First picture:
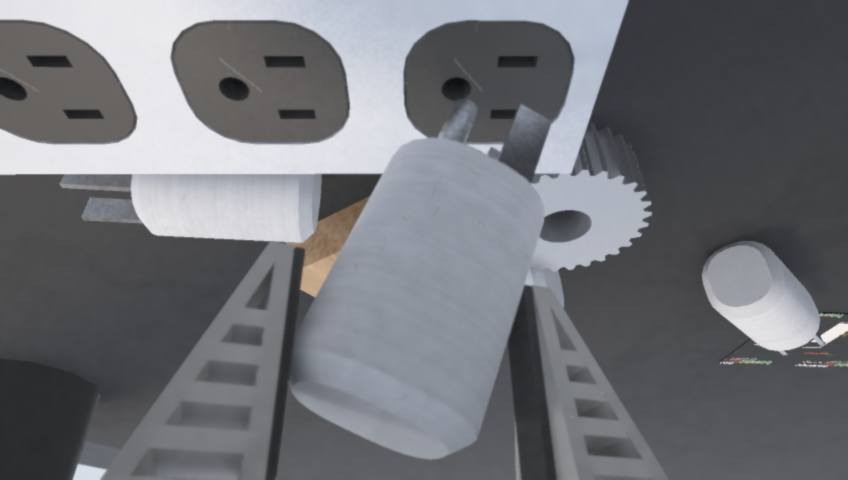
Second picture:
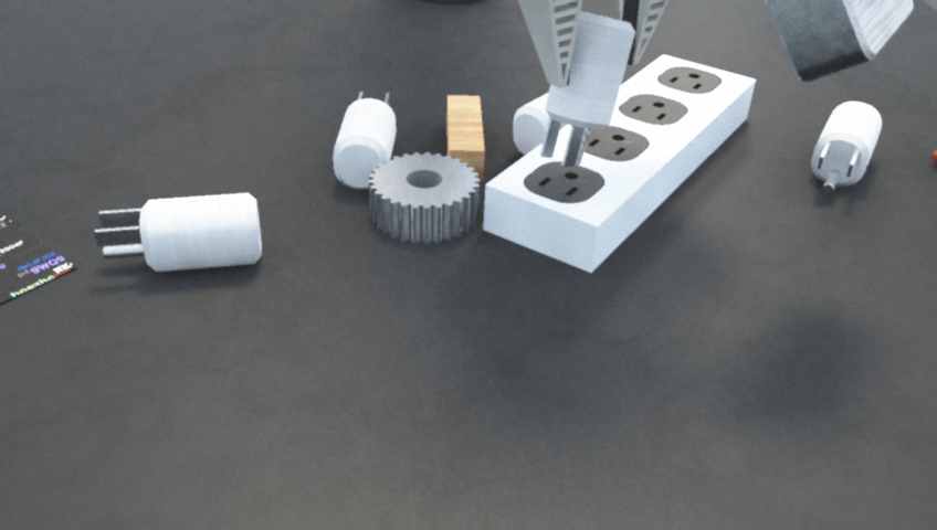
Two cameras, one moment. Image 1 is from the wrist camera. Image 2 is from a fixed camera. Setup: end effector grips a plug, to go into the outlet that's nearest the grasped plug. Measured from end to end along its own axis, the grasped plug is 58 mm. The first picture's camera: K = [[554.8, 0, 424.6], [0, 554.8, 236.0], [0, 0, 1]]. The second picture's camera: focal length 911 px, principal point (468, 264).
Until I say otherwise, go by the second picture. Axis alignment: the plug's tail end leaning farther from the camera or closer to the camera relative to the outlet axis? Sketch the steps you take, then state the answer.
If it were straight, the plug would be seen about 61° from end-on
It's seen about 81° from end-on
Its tail end leans 81 - 61 = 20° farther from the camera, so its tip points closer to the camera
Final answer: farther
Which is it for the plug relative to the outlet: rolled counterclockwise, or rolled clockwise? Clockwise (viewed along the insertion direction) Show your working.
Across its tip, its midline runs from (553, 157) to (577, 167)
Matched to the outlet, that would run from (550, 157) to (580, 167)
So it's rolled about 19° clockwise
Final answer: clockwise
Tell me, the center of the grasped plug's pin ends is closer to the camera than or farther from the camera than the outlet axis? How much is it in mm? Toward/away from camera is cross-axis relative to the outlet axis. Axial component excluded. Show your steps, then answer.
The second picture: tip at (565, 162), outlet at (564, 181)
The first picture: tip at (494, 122), outlet at (486, 89)
Let g be the gap along the axis, d the offset away from the second picture's camera, and s the offset to the right in the second picture
s ≈ -0.4 mm
In the second picture it looks 7.7 mm out along the axis: 0.87 g + 0.5 d = 7.7
In the first picture it looks 0.8 mm across the axis (right is positive): -0.96 d - 0.27 s = 0.8
Solving: g = 9.3 mm, d = -0.7 mm
Final answer: 0.7 mm closer
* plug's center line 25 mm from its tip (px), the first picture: (451, 225)
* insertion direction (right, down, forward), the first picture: [-0.01, -0.81, 0.58]
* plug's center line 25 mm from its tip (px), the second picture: (581, 101)
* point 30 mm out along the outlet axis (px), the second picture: (571, 115)
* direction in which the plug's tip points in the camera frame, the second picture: [-0.22, 0.93, 0.29]
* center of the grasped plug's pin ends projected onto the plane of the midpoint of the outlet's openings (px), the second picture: (563, 182)
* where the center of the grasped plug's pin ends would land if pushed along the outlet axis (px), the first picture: (490, 89)
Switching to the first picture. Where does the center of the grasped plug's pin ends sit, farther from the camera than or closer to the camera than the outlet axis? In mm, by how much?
0.2 mm farther
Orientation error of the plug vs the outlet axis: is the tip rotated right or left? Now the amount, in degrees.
21 degrees right
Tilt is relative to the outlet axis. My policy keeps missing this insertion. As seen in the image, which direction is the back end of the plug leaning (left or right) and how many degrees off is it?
Left, 21 degrees
